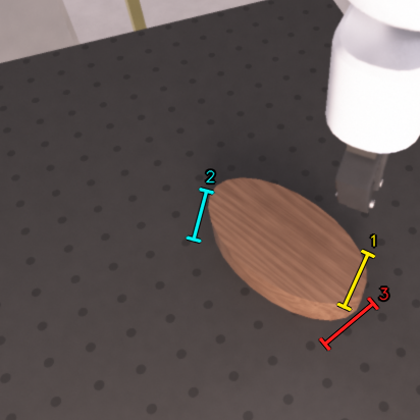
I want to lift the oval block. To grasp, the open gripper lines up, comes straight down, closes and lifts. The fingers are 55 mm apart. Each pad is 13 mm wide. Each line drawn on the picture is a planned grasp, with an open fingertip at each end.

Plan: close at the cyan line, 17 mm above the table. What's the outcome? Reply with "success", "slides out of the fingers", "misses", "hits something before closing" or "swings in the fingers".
misses
